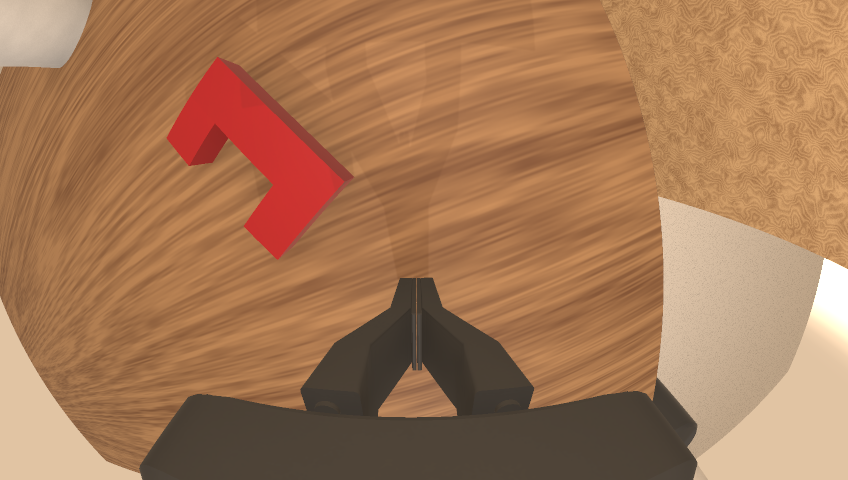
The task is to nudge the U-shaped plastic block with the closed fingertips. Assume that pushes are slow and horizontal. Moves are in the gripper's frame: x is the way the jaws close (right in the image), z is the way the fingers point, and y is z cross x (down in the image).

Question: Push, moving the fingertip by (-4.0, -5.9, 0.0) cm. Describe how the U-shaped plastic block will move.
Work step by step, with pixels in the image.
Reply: The push goes from (416, 304) to (306, 154).
In the image, it goes mostly up.
The center of mass is at (256, 147). Projected to the push's height, it's at (251, 147).
The push's line passes right of the center of mass.
Pushing up, right of the center of mass, turns it counterclockwise.
Answer: It slides, and turns counterclockwise by about 20° (seen from above).

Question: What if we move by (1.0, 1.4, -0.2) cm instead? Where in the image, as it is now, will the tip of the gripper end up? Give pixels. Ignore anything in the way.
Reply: (440, 336)

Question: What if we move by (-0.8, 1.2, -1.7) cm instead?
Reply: (394, 355)
